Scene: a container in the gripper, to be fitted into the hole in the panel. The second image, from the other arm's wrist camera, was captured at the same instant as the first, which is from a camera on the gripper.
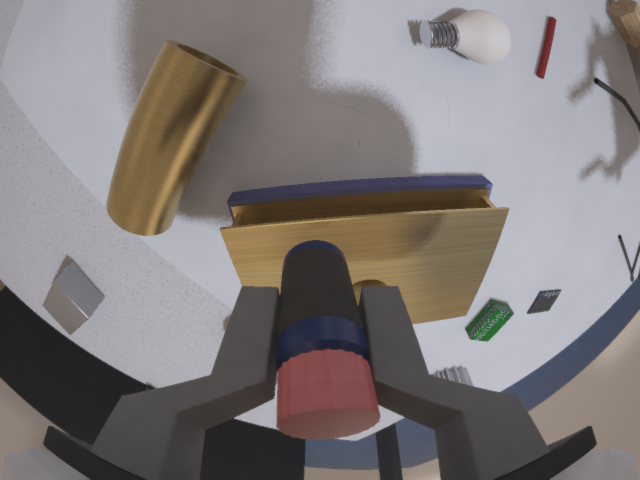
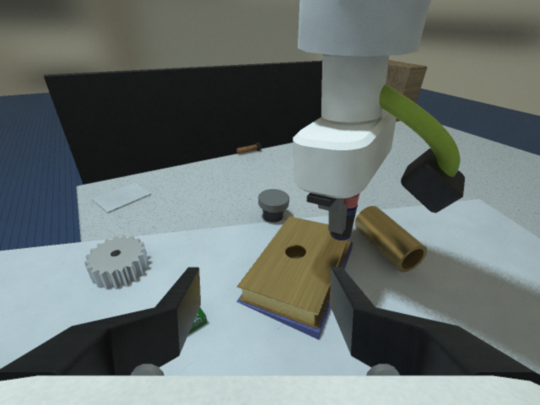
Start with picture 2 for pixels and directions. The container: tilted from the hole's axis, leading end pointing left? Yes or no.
yes
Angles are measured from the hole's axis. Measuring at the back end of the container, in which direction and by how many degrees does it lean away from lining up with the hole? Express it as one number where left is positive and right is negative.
-5°
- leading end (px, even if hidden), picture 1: [314, 263]
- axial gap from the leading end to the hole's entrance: 17.3 mm
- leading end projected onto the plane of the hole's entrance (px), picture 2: [338, 248]
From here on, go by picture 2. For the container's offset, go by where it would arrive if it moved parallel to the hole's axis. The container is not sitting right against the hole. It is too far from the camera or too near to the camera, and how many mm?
Too far from the camera, by 8.2 mm.
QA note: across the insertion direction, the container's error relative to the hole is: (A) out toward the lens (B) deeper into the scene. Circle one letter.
B
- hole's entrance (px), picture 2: [295, 251]
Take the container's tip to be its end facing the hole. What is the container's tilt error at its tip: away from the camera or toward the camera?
The tip is off by 6° away from the camera.
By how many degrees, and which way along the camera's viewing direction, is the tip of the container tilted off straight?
6° away from the camera
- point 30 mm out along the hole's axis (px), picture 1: [375, 350]
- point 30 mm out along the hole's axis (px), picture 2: [294, 227]
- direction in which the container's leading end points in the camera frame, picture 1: [-0.07, -0.51, 0.86]
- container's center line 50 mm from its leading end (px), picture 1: [327, 415]
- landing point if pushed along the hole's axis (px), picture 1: [315, 232]
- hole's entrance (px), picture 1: [367, 294]
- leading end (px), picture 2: [339, 234]
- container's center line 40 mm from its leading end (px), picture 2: [346, 202]
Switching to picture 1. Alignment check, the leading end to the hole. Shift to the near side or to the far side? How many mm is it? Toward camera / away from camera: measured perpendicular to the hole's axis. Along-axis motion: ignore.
far side, 39.3 mm
